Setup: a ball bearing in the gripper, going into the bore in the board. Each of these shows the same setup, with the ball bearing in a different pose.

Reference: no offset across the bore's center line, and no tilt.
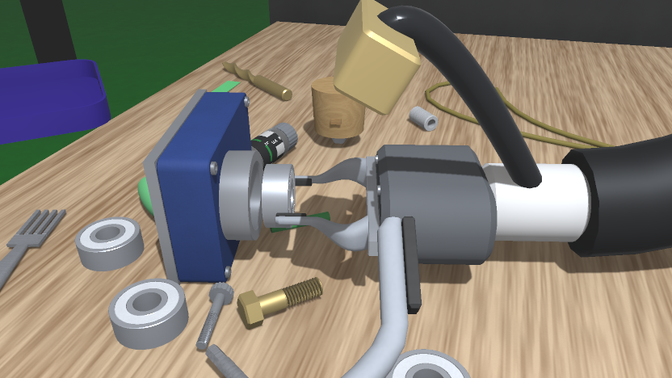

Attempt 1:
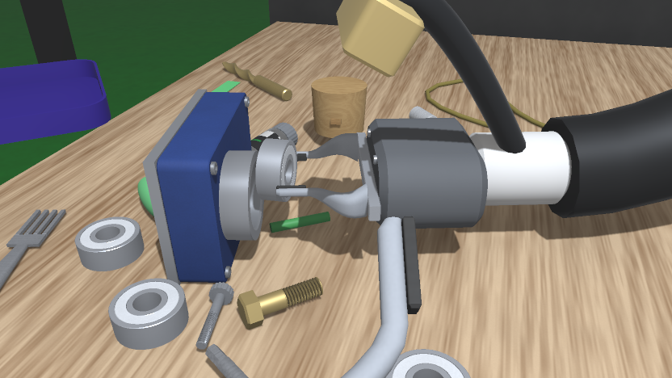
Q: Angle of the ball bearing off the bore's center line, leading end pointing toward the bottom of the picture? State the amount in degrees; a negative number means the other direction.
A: -4
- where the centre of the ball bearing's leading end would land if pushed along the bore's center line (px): (260, 169)

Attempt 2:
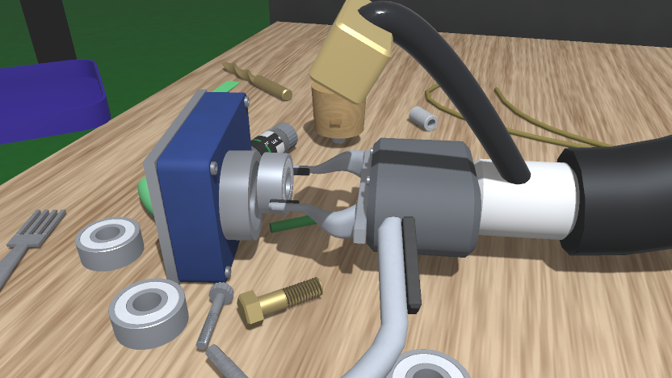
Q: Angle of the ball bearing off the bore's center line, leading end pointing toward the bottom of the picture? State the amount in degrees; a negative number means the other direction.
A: -2
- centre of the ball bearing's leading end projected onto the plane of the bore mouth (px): (260, 182)

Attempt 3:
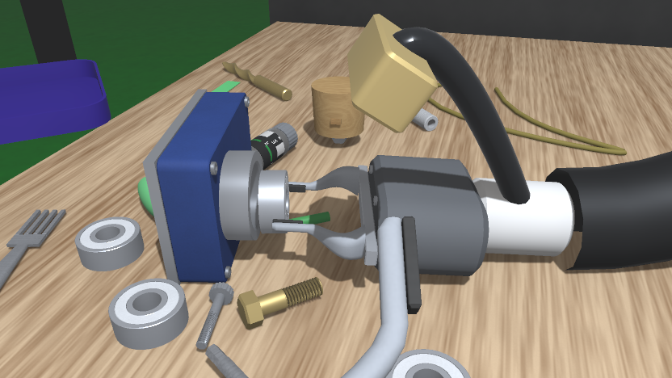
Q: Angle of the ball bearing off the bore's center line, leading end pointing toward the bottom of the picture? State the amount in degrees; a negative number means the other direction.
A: 2
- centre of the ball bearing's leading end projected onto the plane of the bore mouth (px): (257, 201)
